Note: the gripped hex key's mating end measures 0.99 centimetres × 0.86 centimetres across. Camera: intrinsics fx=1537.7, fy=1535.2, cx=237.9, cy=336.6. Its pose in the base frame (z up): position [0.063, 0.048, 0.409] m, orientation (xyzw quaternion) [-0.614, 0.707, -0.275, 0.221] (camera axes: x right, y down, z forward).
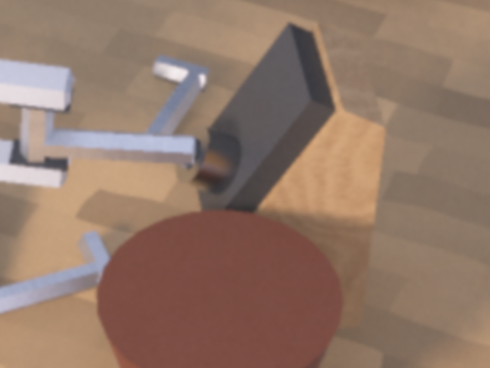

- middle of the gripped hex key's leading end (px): (194, 150)
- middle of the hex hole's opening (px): (191, 153)
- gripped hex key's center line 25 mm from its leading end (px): (116, 145)
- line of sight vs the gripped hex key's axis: 85°
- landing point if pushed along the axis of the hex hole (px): (199, 152)
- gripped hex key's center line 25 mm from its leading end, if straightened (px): (126, 124)
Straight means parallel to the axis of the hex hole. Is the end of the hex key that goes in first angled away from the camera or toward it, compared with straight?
toward
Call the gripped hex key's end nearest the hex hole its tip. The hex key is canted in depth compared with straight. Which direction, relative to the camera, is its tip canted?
Toward the camera
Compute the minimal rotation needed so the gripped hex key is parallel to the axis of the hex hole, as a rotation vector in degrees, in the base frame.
[25, -3, 5]
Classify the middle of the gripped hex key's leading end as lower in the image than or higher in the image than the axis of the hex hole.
higher
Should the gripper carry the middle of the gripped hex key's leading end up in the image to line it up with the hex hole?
no
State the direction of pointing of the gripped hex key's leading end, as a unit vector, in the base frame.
[-0.10, -0.99, -0.10]
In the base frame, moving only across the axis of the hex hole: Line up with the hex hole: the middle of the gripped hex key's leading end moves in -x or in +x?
+x
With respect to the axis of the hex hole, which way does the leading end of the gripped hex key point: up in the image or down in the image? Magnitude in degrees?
17° up
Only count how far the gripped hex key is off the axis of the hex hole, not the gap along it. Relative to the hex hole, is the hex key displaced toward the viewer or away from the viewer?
Toward the viewer
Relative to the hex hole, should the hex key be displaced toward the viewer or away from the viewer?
Away from the viewer
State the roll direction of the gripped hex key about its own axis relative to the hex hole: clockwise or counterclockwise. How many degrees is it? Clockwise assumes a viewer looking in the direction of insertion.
Hard to tell from this view: probably between 11° clockwise and 23° counterclockwise. I'd look again from closer, or from another side.
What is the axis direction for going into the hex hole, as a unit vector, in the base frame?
[0.00, -0.86, -0.52]
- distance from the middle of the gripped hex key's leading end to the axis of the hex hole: 5.1 mm
